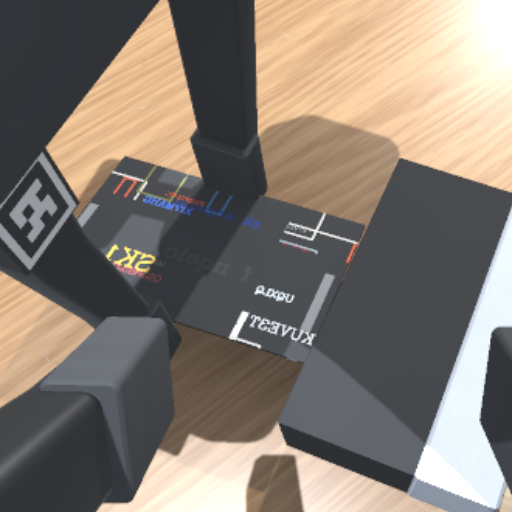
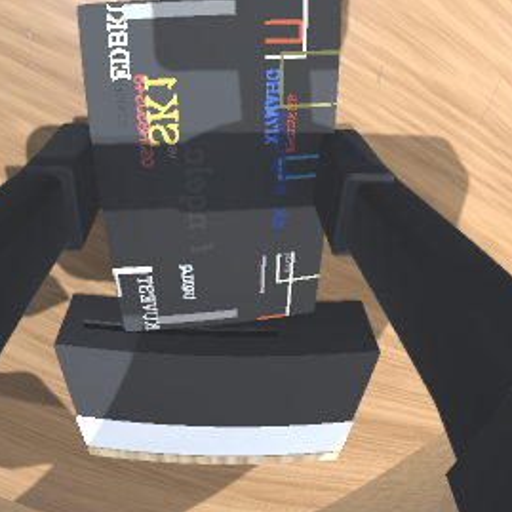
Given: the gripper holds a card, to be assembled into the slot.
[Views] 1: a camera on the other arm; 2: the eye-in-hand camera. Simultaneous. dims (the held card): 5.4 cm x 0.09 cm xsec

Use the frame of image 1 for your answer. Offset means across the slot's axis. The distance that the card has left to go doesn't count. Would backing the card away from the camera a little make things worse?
Yes
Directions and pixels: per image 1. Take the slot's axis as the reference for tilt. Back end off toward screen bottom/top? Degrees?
Toward screen bottom, 3°
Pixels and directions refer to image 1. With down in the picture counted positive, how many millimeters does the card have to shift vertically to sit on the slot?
10 mm
